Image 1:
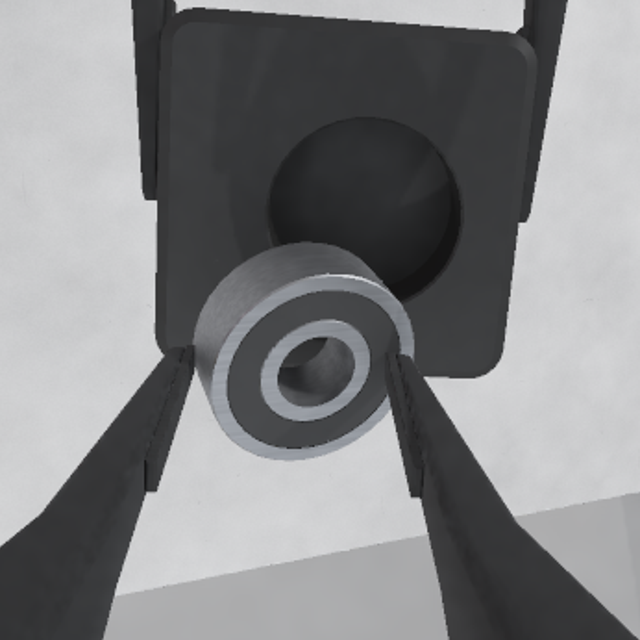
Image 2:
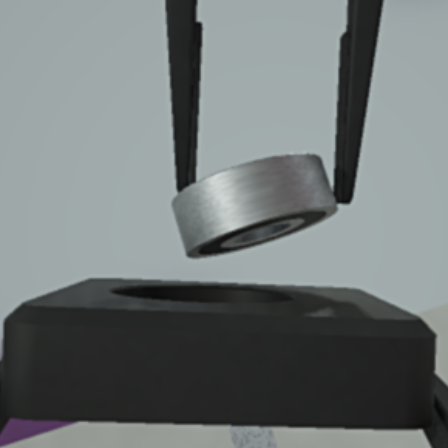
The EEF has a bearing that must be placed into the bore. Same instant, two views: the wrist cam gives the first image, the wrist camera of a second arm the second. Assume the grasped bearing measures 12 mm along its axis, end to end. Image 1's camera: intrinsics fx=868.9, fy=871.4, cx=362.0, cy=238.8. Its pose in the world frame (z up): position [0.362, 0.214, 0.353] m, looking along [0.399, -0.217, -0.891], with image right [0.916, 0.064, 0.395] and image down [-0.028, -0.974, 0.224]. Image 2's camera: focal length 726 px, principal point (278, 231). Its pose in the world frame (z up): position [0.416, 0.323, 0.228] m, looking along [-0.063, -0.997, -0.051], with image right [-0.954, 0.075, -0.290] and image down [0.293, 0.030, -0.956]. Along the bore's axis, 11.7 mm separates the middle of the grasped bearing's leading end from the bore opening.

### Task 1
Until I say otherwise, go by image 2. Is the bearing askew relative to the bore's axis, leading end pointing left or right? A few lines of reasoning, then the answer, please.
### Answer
Leading end at (262, 233)
10 mm back along its center line: (249, 190)
If it were straight, that would be at (264, 187)
The difference has a component of 15.2 px left
At about 4.59 px/mm, that's 15.2 / 4.59 = 3.3 mm
Its tail end leans asin(3.3 / 10) = 19° that way, so its leading end points right
So: Right
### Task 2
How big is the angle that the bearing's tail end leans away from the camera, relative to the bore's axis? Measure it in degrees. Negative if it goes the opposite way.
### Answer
10
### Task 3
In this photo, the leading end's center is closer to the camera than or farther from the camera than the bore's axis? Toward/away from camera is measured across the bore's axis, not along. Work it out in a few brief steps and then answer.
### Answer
Image 2: leading end at (262, 233), bore at (203, 292)
Image 1: leading end at (293, 334), bore at (365, 217)
Let g be the gap along the axis, d the offset away from image 2's camera, and s the offset to the right in image 2
s ≈ 11.4 mm
In image 2 it looks 13.3 mm out along the axis: 1.0 g + 0.09 d = 13.3
In image 1 it looks 15.5 mm out along the axis: 0.23 g + 0.91 d - 0.35 s = 15.5
Solving: g = 11.6 mm, d = 18.5 mm
So: Farther
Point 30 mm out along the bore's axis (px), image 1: (379, 263)
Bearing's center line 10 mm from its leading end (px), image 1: (312, 365)
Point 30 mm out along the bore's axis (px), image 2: (210, 135)
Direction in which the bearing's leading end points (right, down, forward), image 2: [0.30, 0.94, -0.14]
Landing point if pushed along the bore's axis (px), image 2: (260, 287)
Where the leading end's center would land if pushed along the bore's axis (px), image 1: (294, 312)
